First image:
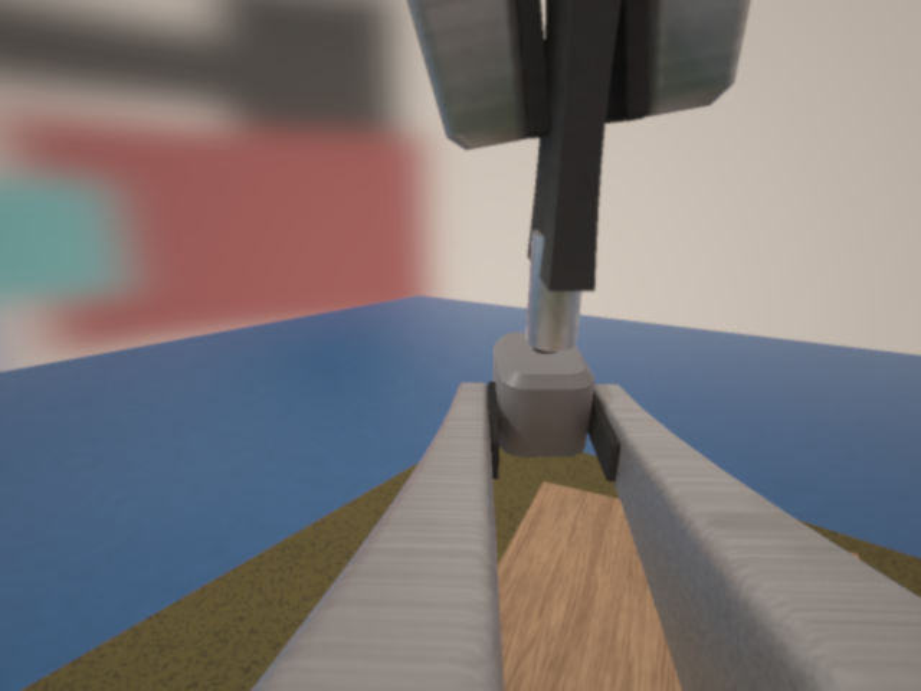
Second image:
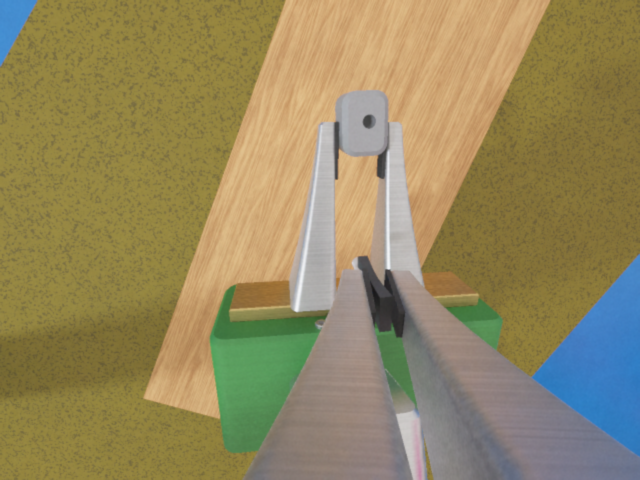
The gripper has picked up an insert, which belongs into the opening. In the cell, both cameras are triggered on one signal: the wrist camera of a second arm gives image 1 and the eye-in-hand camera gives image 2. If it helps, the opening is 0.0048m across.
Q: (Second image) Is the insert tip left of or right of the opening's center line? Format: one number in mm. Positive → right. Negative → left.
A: -7.1
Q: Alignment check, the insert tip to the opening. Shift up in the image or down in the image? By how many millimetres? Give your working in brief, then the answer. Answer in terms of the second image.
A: Tip at (358, 262), opening at (369, 121)
Gap along the axis ≈ 21.1 mm
Pushed straight in, it lands at (345, 239)
Its miss has a component of 116.9 px down in the image
Scale that way ≈ 2.66 px/mm
Offset = 116.9 / 2.66 = 43.9 mm
So: 43.9 mm up
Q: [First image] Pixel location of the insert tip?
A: (550, 341)
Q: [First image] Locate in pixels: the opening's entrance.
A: (545, 349)
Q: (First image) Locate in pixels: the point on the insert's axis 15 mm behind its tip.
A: (567, 147)
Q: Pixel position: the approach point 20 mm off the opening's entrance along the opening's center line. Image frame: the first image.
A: (553, 244)
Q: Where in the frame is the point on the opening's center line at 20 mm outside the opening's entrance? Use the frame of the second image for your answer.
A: (387, 123)
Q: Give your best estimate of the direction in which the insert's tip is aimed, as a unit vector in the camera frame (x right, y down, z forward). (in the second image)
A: [-0.12, -0.36, 0.92]
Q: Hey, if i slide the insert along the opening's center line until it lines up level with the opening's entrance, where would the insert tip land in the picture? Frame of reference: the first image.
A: (535, 528)
